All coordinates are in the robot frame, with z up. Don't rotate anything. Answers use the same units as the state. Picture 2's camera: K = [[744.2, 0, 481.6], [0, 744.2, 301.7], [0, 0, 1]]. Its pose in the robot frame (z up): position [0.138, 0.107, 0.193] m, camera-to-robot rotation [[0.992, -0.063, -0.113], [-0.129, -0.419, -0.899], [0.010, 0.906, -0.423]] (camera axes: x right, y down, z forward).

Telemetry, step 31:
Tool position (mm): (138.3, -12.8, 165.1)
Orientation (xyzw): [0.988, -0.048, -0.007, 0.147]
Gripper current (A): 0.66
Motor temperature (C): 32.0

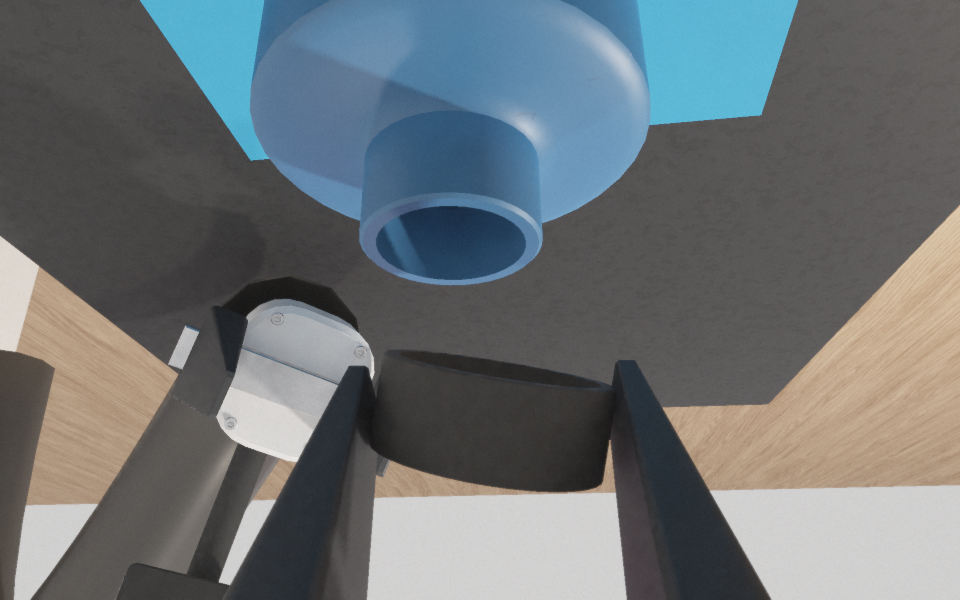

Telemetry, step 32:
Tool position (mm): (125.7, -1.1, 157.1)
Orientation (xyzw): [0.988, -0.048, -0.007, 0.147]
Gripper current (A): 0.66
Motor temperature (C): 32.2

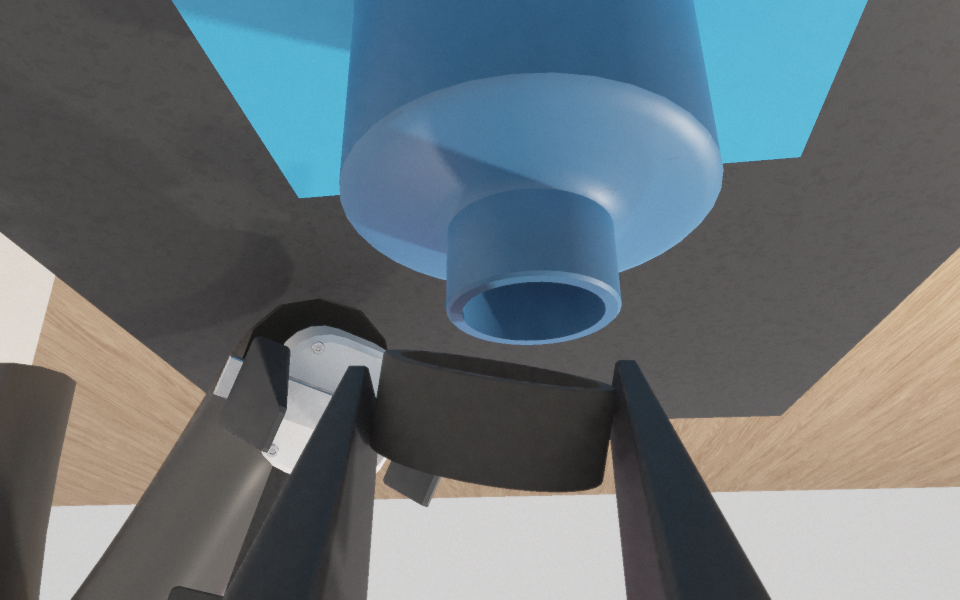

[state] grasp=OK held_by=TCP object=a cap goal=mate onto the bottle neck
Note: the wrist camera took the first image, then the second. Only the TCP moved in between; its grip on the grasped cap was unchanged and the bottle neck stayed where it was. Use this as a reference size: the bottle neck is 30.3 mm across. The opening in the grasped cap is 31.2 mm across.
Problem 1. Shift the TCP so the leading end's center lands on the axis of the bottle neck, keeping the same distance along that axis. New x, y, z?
(130.6, -12.1, 157.1)

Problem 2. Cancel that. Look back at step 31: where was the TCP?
(138.3, -12.8, 165.1)

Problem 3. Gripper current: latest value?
0.66 A

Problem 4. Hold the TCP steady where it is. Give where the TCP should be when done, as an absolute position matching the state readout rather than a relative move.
(125.7, -1.1, 157.1)
